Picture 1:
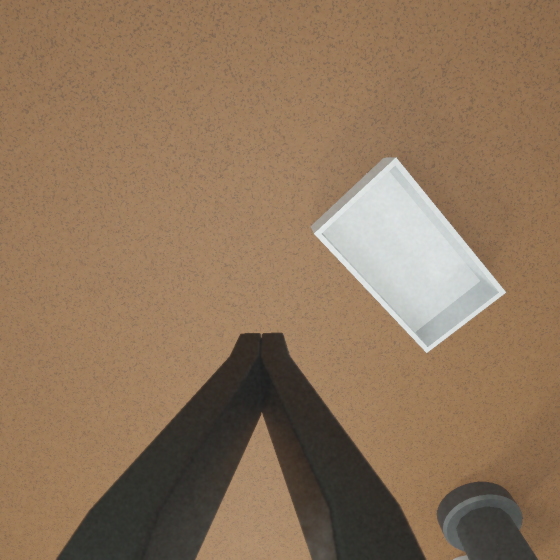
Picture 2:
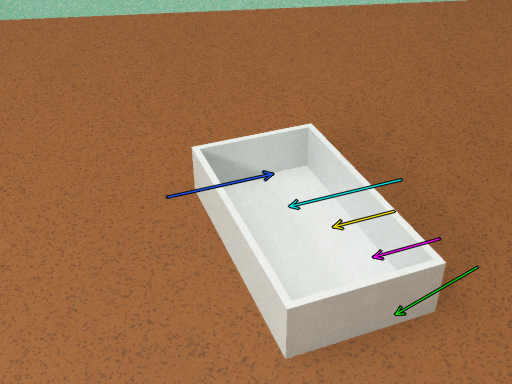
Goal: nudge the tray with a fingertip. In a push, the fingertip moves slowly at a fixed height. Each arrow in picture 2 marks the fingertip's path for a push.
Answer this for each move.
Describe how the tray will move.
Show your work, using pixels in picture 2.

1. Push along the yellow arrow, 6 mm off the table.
Center of mass: (300, 227)
Path: (394, 211) to (333, 226)
The line of the push goes through the center of mass.
That leaves almost no lever to turn it.
Answer: It slides along with almost no turn.
